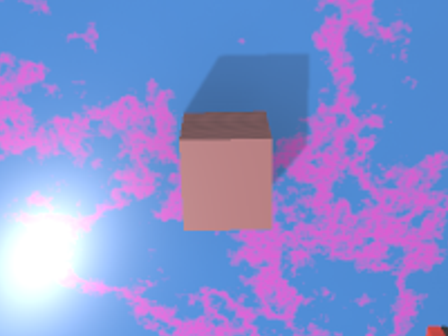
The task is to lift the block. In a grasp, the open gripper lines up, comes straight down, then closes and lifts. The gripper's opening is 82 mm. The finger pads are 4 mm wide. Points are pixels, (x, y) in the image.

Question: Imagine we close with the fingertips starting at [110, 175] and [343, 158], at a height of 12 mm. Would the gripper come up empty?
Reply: No.
